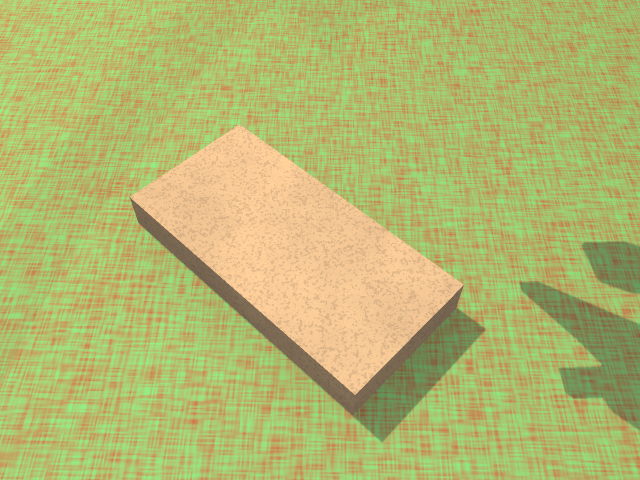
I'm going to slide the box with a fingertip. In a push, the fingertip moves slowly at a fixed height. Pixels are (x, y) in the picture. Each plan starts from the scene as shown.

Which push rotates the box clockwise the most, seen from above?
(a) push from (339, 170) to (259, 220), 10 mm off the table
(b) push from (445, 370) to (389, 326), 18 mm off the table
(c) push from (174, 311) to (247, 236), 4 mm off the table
(c)

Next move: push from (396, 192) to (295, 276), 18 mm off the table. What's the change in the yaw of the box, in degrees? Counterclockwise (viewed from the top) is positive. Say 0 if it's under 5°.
-25

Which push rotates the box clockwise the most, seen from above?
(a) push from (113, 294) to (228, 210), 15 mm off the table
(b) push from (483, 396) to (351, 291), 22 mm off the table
(a)
